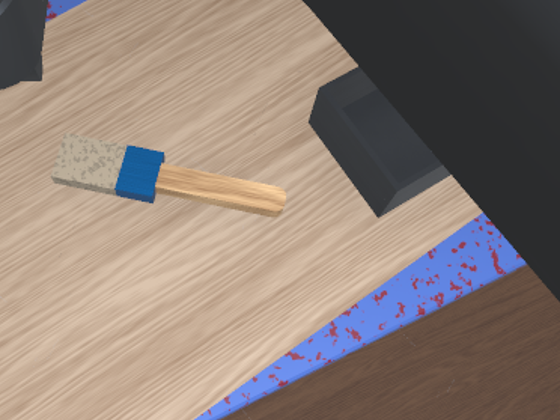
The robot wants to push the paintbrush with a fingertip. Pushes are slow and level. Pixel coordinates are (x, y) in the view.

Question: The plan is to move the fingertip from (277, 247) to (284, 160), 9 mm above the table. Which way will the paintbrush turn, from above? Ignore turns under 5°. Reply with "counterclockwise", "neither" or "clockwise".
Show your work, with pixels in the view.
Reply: In the view, it goes mostly up.
The center of mass is at (156, 177).
The push's line passes right of the center of mass.
Pushing up, right of the center of mass, turns it counterclockwise.
Answer: counterclockwise
